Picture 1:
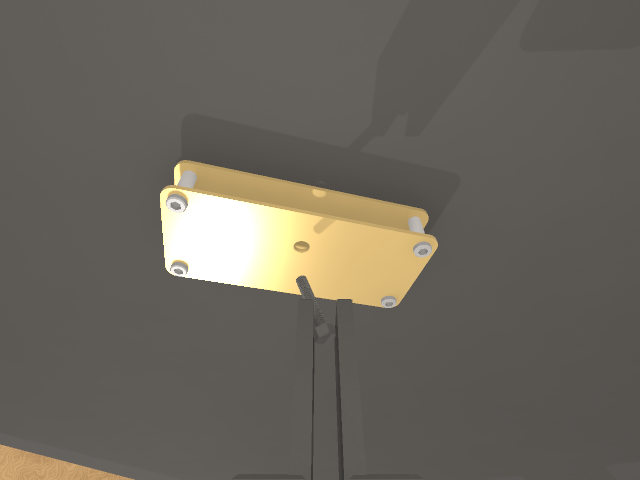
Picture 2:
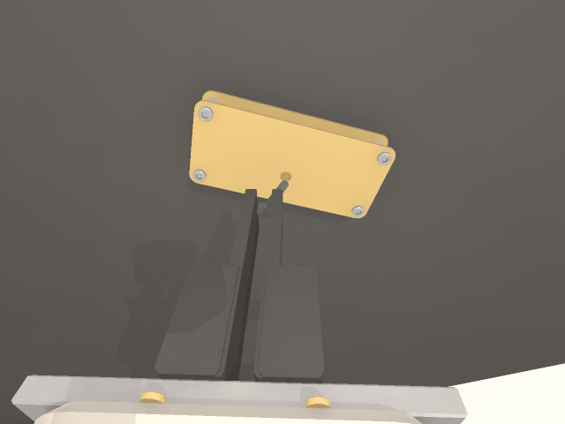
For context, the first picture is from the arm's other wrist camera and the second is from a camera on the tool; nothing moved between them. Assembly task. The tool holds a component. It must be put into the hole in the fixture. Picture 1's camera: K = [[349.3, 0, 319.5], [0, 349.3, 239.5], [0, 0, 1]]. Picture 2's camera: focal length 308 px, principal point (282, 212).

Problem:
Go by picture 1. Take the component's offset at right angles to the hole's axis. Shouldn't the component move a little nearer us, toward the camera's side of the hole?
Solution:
Yes

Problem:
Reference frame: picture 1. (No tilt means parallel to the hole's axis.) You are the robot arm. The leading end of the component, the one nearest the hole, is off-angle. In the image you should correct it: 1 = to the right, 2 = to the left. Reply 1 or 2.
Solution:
1

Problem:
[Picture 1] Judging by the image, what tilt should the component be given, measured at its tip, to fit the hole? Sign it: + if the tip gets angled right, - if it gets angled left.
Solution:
20°

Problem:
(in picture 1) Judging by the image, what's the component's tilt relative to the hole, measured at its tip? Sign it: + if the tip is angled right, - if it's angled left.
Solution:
-20°
